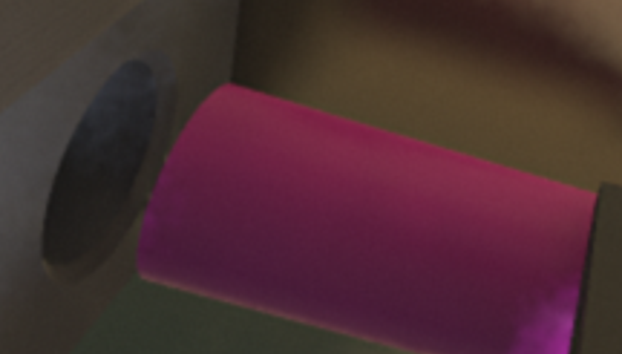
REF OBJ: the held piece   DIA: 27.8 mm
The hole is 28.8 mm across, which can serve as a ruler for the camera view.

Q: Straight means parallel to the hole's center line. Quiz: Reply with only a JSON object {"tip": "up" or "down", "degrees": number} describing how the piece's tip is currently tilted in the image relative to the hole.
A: {"tip": "up", "degrees": 3}

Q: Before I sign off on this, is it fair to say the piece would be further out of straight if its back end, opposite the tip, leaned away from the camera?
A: Yes

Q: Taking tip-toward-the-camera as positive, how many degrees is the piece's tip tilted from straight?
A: 2 degrees
